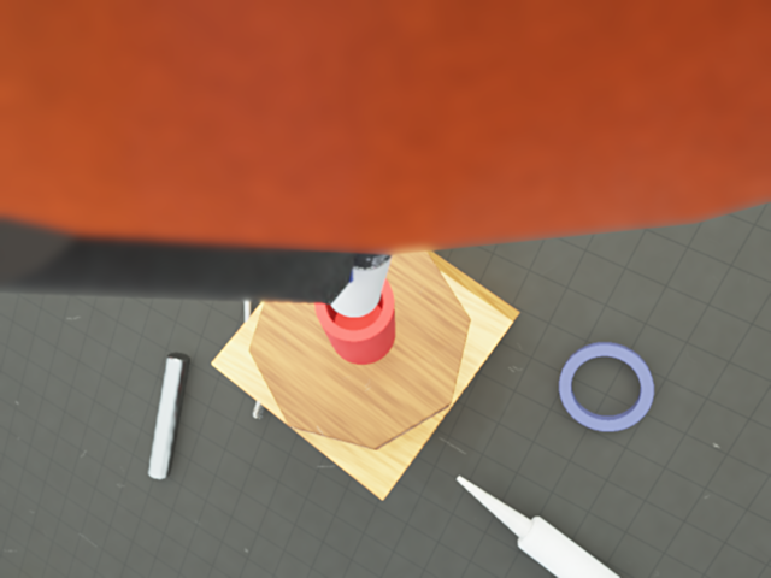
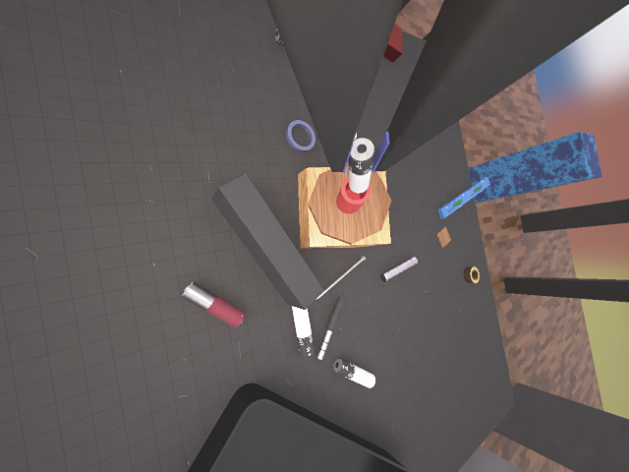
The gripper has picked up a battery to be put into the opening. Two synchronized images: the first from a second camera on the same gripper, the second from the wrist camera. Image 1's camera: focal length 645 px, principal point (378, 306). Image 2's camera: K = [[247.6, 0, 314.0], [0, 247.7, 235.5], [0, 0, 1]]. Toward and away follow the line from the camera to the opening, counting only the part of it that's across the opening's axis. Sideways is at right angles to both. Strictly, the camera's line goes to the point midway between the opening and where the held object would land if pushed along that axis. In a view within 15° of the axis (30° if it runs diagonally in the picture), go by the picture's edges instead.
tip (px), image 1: (353, 292)
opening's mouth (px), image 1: (354, 302)
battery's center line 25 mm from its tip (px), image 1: (360, 253)
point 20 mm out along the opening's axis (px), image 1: (348, 281)
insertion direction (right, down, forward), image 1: [0.04, 0.26, 0.96]
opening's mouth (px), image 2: (356, 189)
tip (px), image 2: (358, 183)
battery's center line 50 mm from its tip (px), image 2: (361, 149)
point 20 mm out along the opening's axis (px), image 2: (361, 181)
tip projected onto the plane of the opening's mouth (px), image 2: (356, 188)
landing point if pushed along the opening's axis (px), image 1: (356, 303)
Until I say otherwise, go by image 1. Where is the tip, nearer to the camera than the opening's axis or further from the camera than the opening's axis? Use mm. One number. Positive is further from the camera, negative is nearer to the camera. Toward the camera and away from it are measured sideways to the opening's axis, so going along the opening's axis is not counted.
-0.7
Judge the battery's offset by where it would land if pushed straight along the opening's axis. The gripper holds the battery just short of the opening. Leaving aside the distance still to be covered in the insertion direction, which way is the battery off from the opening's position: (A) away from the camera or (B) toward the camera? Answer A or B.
B
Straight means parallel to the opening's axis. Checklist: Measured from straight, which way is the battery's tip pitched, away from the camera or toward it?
The tip is pitched 2° toward the camera.
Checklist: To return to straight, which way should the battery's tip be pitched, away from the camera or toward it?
The tip should be pitched 2° away from the camera.
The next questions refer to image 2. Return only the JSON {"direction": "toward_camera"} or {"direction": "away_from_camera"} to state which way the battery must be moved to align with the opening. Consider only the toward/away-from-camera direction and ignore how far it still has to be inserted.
{"direction": "toward_camera"}
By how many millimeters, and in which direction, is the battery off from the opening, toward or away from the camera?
0.7 mm away from the camera
